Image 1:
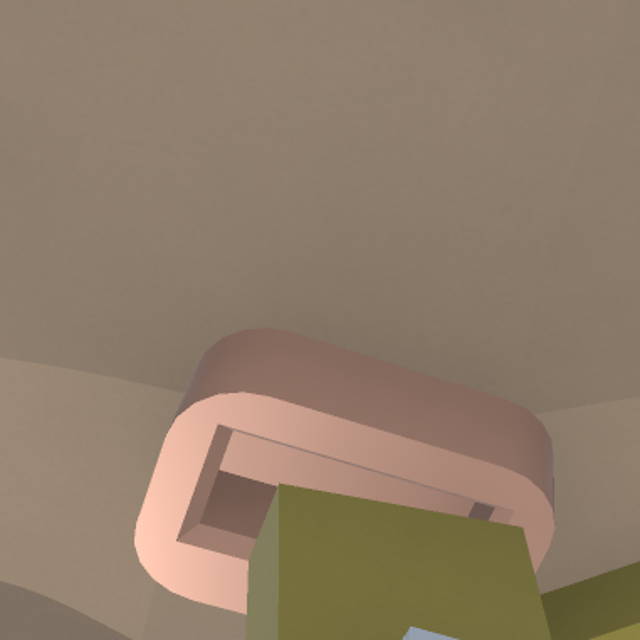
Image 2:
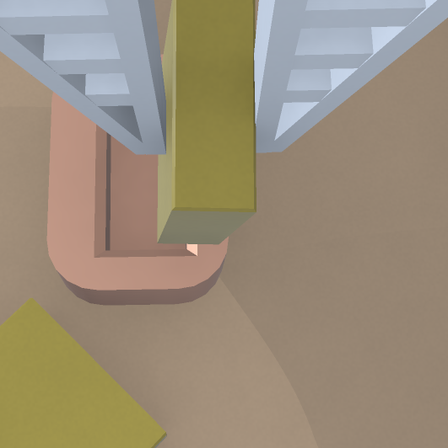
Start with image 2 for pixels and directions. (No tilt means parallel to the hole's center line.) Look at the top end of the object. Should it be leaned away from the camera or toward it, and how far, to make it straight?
Away from the camera, 10 degrees
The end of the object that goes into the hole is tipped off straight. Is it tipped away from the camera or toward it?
away
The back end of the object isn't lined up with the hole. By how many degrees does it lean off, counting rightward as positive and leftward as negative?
+4°
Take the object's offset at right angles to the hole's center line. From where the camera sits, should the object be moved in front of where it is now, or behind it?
behind
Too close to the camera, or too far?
Too close.
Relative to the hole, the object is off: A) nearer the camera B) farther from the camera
A
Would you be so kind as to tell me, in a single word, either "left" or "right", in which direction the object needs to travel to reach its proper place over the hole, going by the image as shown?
left
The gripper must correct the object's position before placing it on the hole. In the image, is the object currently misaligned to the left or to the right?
To the right
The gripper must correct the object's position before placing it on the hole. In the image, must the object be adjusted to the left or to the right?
To the left
